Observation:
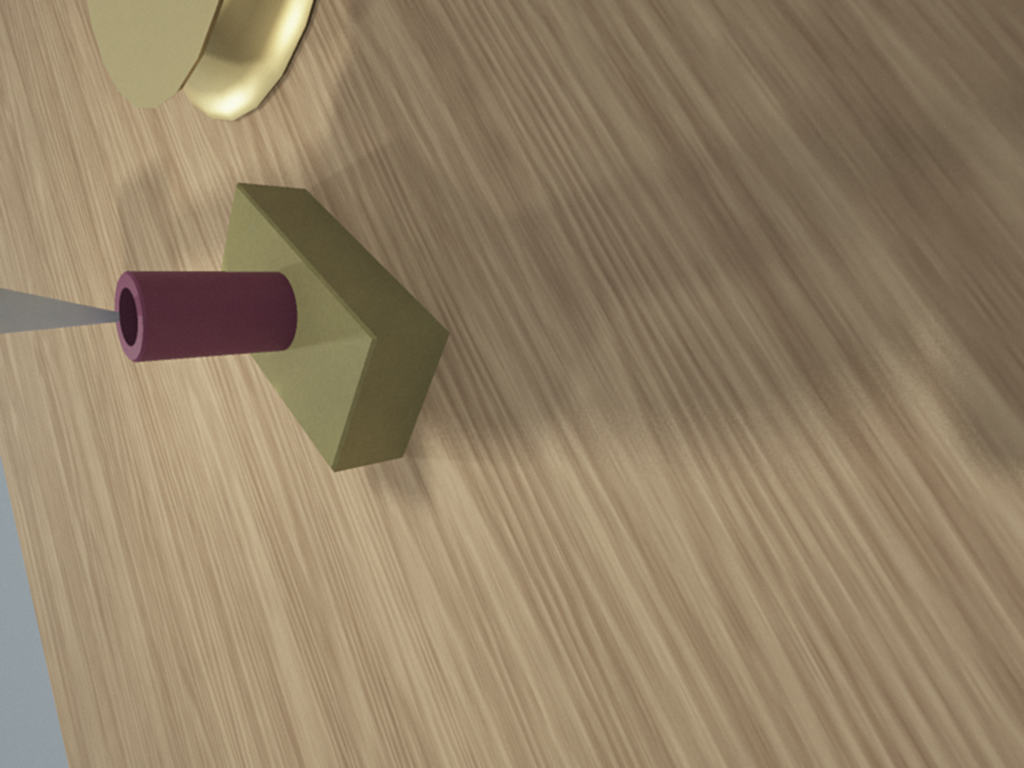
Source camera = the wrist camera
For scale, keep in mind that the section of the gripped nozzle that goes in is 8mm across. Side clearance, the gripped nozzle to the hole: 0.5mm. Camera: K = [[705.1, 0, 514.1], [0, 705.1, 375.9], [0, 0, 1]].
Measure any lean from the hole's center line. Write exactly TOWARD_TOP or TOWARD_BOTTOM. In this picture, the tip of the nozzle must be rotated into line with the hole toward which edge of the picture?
TOWARD_TOP

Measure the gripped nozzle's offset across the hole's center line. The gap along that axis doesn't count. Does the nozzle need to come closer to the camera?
Yes.

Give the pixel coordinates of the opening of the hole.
(128, 317)

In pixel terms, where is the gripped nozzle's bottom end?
(117, 317)

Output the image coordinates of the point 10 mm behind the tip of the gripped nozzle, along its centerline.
(42, 313)

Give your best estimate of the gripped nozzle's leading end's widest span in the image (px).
10 px

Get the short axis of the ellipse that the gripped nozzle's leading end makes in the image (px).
3 px

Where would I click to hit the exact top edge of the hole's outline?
(125, 287)

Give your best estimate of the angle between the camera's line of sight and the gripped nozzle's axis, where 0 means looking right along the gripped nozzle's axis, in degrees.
75°

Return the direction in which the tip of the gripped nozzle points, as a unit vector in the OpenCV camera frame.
[0.71, 0.00, 0.71]

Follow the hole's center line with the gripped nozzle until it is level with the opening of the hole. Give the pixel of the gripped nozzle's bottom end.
(119, 316)
